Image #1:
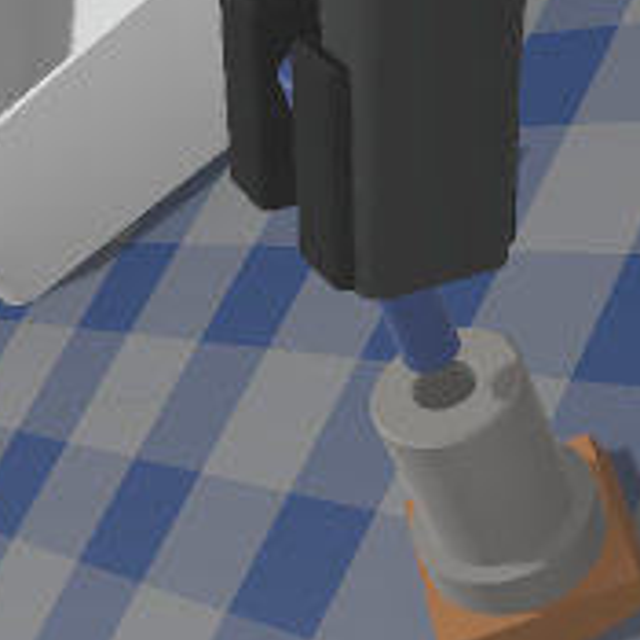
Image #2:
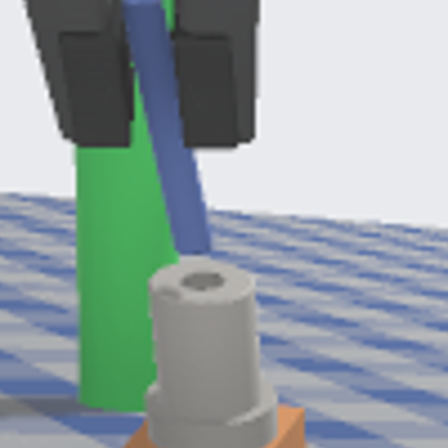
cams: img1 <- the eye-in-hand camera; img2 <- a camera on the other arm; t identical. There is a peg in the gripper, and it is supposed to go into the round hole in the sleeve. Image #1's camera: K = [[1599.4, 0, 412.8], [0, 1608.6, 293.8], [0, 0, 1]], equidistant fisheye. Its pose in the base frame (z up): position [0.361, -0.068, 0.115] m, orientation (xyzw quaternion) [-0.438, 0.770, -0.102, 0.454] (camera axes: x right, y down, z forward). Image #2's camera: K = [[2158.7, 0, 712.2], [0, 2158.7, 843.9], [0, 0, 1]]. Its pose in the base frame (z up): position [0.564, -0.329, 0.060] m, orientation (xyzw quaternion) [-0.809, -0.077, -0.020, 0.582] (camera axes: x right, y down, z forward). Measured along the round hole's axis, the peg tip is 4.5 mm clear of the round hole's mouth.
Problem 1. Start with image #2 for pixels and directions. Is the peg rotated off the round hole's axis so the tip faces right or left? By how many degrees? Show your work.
Tip at (194, 249)
30 mm back along its center line: (146, 25)
If it were straight, that would be at (176, 24)
The difference has a component of 29.7 px left
At about 8.06 px/mm, that's 29.7 / 8.06 = 3.7 mm
Its rear end leans asin(3.7 / 30) = 7° that way, so its tip points right
Final answer: Right, 7°
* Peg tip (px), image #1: (432, 351)
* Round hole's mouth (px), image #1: (445, 383)
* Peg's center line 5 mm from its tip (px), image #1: (416, 314)
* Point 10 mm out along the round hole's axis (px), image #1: (408, 302)
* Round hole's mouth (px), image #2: (201, 280)
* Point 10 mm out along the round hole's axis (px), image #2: (195, 210)
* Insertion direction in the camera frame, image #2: [-0.07, 0.79, 0.61]
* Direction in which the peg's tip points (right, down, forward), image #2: [0.06, 0.78, 0.62]
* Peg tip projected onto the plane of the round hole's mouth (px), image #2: (197, 280)
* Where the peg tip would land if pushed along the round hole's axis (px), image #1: (448, 386)
